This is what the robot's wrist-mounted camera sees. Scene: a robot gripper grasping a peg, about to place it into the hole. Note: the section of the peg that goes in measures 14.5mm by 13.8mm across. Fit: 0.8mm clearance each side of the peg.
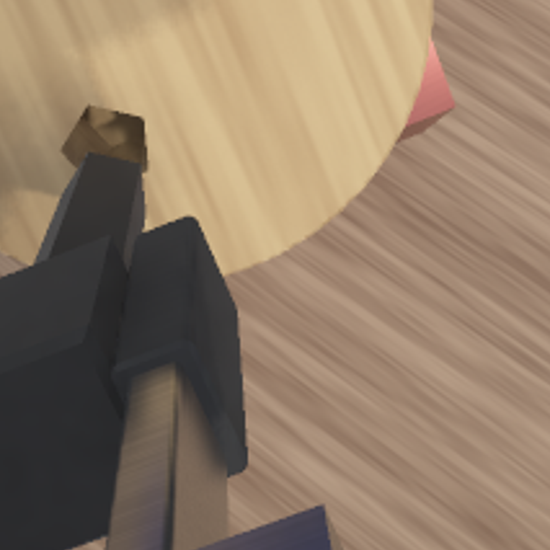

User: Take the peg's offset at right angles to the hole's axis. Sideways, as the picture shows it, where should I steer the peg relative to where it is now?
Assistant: Further left
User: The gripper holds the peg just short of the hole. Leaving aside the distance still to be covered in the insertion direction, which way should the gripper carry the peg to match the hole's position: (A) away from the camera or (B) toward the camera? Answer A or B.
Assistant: B
